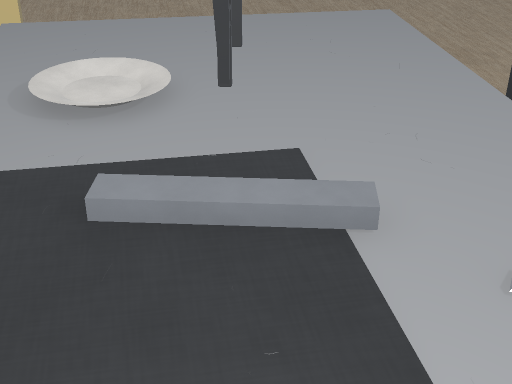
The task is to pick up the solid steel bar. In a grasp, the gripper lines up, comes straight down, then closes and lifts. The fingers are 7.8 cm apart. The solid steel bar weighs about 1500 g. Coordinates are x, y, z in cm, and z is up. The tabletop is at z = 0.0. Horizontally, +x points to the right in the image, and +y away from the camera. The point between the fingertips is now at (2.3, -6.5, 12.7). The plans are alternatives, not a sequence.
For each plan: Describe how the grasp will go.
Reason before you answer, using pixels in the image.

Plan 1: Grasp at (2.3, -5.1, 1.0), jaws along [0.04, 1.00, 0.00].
Open fingertips: (230, 226) and (237, 176)
Their height above the table: 1.0 cm
Way in: clear.
The fingers overlap it by 1.0 cm from their tips.
Width at the pads: 4.0 cm
Once gripped, the pads press on it head-on.
Weight: about 1500 g
Center of mass: (233, 200), 0.1 cm horizontally from the middle of where it's gripped
The pads can hold that.
Answer: It's held firmly, and lifts cleanly.

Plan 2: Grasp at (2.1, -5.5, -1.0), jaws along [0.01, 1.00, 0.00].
Open fingertips: (229, 251) and (233, 200)
Their height above the table: -1.0 cm
Way in: a finger hits the table at (229, 187).
Answer: A finger hits the table on the way in.
